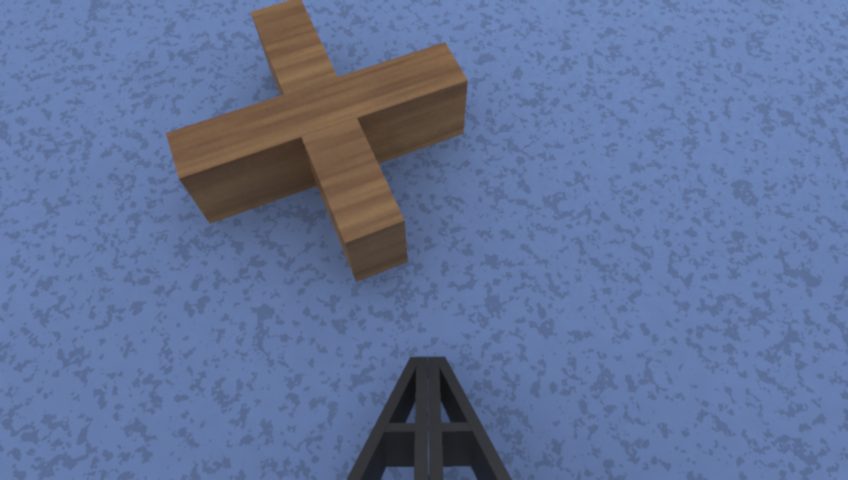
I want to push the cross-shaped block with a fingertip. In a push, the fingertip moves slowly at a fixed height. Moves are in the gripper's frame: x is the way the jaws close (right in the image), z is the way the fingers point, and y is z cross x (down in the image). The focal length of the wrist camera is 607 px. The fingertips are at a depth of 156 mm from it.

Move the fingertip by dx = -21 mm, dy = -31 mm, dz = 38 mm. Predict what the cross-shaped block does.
It slides along with almost no turn.

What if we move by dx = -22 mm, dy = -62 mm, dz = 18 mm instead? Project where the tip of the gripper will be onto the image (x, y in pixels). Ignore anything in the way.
[333, 117]
